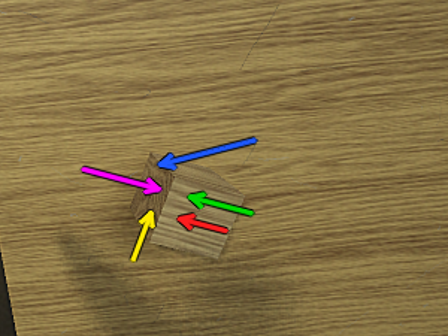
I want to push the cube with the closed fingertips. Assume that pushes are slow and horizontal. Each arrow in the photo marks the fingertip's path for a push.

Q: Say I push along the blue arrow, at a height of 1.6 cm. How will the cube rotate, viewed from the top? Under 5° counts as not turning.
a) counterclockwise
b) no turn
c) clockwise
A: a
